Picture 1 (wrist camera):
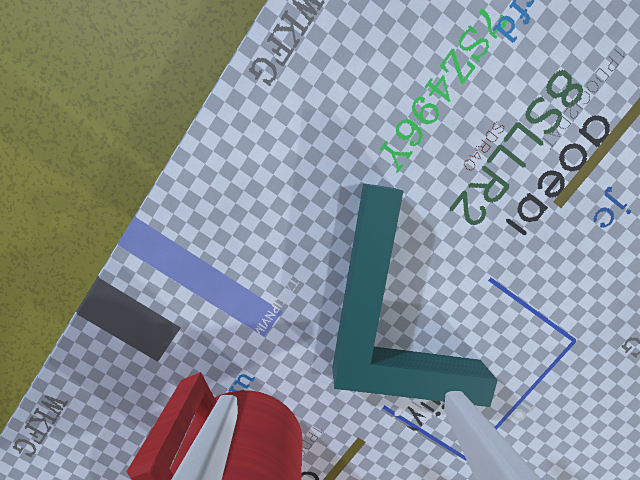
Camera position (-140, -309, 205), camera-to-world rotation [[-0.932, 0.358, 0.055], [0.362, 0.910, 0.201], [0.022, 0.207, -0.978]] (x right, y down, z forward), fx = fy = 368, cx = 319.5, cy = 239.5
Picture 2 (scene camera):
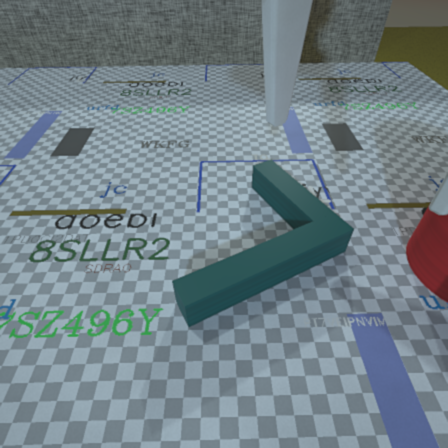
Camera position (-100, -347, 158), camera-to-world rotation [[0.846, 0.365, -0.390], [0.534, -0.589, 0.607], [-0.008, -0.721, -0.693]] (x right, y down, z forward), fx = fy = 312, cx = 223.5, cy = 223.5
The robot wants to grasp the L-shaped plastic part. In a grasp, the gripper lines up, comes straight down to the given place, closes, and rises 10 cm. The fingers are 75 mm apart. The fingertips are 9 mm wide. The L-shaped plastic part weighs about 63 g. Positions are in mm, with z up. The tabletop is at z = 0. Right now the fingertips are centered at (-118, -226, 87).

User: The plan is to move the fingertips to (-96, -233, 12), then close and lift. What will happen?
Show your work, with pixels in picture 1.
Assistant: Open fingertips: (222, 320) and (357, 319)
Their height above the table: 12 mm
Way in: a finger hits the L-shaped plastic part at (367, 330).
Answer: A finger hits the L-shaped plastic part on the way in.

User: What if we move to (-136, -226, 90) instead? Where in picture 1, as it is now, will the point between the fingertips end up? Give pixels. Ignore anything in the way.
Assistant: (389, 390)

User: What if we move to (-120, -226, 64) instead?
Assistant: (341, 365)
